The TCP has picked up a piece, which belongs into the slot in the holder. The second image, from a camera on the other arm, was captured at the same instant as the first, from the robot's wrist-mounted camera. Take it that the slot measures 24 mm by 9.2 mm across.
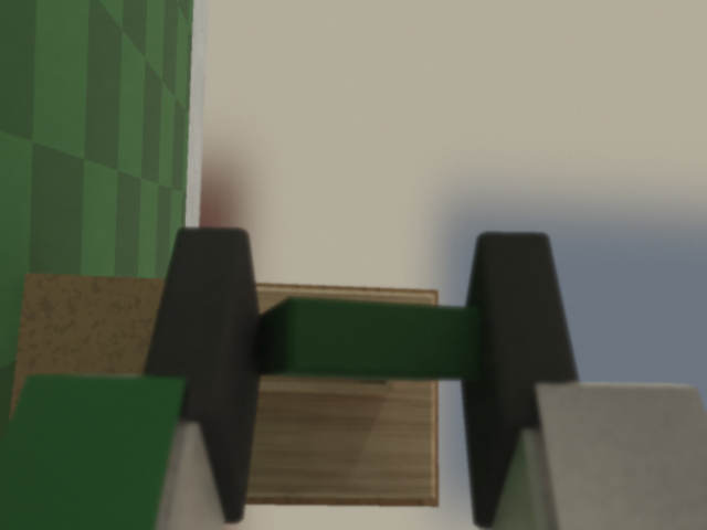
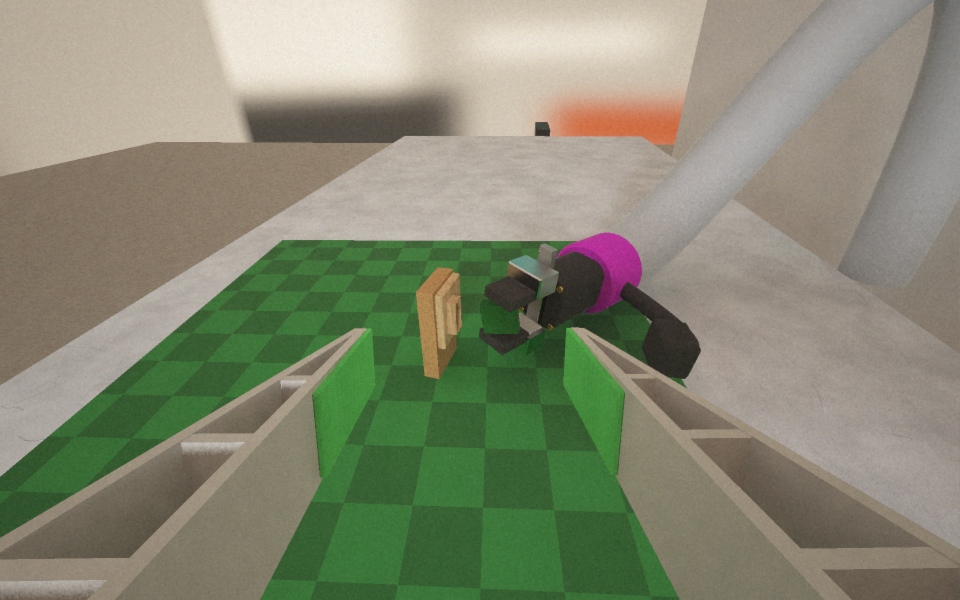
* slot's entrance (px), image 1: [315, 354]
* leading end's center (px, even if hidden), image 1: [337, 348]
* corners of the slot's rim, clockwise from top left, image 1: [244, 324], [387, 329], [386, 384], [241, 380]
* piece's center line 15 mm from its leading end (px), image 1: [365, 343]
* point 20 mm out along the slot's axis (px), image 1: [324, 341]
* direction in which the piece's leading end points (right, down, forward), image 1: [-0.26, 0.15, 0.96]
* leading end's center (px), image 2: [482, 316]
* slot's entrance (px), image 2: [458, 315]
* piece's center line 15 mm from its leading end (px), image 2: [503, 316]
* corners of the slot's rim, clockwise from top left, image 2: [460, 298], [461, 325], [457, 332], [455, 304]
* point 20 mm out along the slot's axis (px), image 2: [485, 320]
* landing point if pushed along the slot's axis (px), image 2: [459, 312]
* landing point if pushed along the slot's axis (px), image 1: [327, 359]
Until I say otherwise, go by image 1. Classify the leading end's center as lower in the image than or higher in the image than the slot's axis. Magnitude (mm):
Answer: 1 mm lower
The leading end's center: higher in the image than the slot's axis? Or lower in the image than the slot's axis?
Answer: lower
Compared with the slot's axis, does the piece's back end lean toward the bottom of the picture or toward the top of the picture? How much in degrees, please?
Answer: 3° down
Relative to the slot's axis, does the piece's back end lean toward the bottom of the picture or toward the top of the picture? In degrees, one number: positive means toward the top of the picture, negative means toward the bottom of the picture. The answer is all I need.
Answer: -3
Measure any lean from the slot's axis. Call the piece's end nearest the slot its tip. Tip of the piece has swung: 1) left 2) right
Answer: 1
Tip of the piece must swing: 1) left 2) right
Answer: 2
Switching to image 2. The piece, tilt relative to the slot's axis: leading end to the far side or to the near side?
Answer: far side
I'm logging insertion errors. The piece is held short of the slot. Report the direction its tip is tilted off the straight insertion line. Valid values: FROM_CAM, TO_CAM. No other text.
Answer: FROM_CAM
